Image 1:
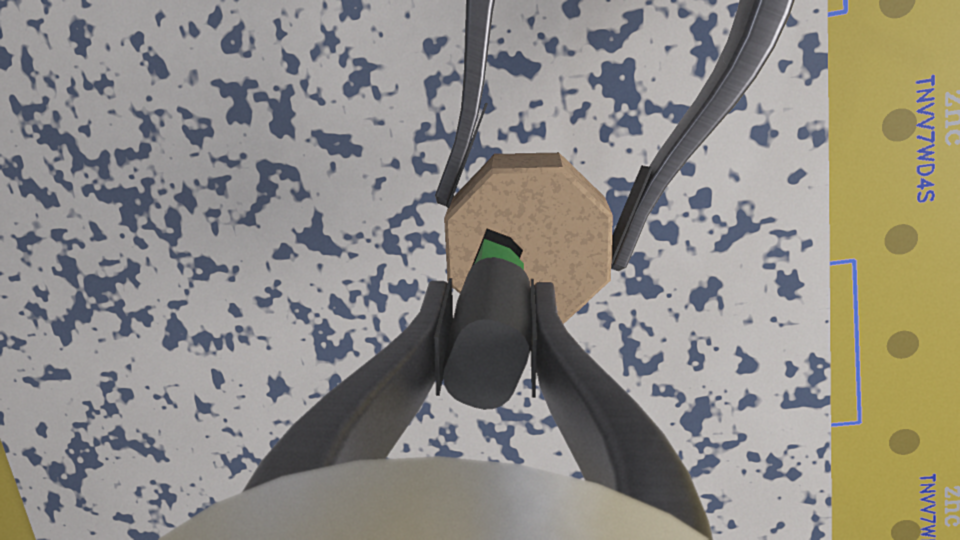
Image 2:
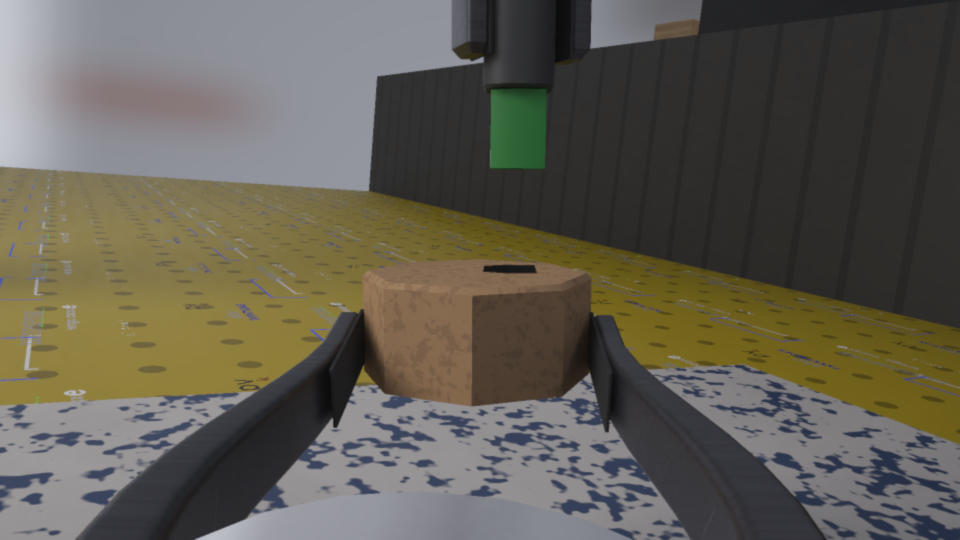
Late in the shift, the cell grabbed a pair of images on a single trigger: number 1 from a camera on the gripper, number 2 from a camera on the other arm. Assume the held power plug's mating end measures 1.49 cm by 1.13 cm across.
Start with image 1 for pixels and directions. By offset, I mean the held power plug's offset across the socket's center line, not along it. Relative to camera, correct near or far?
Far

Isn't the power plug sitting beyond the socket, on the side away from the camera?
No
